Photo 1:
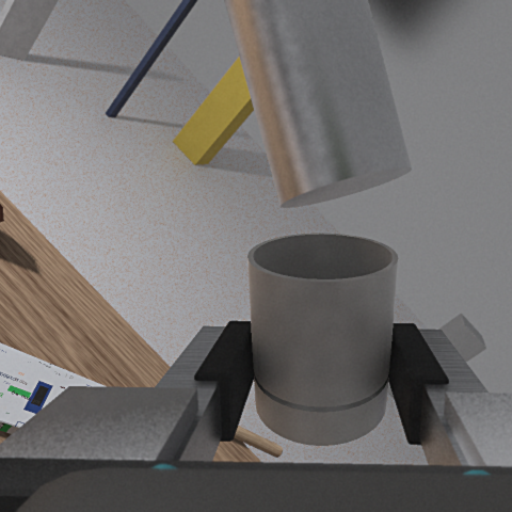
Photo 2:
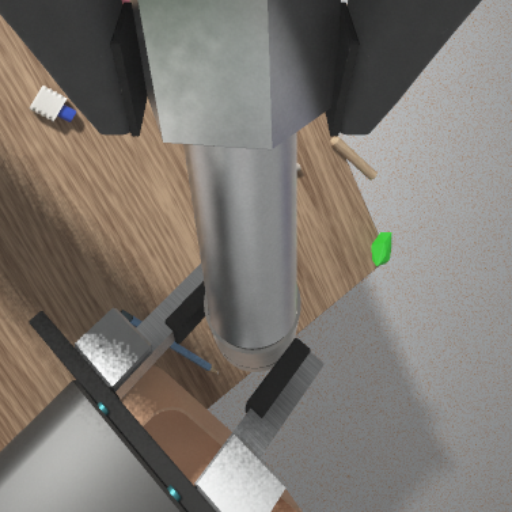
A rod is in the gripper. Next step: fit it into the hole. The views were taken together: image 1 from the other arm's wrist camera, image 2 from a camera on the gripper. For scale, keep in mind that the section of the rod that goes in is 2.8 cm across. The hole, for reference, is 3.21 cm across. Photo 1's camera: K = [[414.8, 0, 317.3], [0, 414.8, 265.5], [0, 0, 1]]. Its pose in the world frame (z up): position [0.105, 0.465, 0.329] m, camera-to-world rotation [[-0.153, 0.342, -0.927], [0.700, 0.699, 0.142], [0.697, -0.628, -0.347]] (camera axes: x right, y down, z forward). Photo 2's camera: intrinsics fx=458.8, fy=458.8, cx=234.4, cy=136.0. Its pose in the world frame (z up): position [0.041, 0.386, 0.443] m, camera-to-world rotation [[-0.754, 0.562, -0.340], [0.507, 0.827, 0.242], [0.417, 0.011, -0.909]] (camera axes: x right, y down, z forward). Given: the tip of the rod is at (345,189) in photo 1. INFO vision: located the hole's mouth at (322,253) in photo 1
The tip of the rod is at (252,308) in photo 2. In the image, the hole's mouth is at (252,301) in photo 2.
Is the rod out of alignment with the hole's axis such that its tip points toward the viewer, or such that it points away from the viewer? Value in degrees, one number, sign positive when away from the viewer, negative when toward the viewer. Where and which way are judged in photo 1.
-17

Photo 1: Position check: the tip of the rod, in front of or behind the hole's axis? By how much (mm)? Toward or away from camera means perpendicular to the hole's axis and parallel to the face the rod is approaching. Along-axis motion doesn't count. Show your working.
Photo 1: tip at (345,189), hole at (322,253)
Photo 2: tip at (252,308), hole at (252,301)
Let g be the gap along the axis, d the offset away from photo 1's camera, and s the offset to the right in photo 1
s ≈ 4.7 mm
In photo 1 it looks 13.5 mm out along the axis: 0.95 g + 0.32 d - 0.01 s = 13.5
In photo 2 it looks -0.1 mm across the axis (right is positive): 0.73 d + 0.68 s = -0.1
Solving: g = 15.8 mm, d = -4.5 mm
Final answer: in front, 4.5 mm

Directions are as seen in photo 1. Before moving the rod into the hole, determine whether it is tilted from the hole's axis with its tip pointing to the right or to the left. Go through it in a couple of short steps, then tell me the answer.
Tip at (345,189)
30 mm back along its center line: (307,47)
If it were straight, that would be at (350,25)
The difference has a component of 43.5 px to the left
At about 5.14 px/mm, that's 43.5 / 5.14 = 8.5 mm
Its rear end leans asin(8.5 / 30) = 16° that way, so its tip points to the right
Final answer: right
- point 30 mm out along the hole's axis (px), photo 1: (324,116)
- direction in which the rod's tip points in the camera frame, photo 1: [0.26, 0.96, 0.04]
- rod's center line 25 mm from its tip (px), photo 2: (248,252)
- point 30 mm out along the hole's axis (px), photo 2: (249,273)
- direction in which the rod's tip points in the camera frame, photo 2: [0.07, 0.85, 0.52]
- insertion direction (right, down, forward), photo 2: [0.06, 0.57, 0.82]
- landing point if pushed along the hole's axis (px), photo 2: (253,320)
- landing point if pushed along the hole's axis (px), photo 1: (343,260)
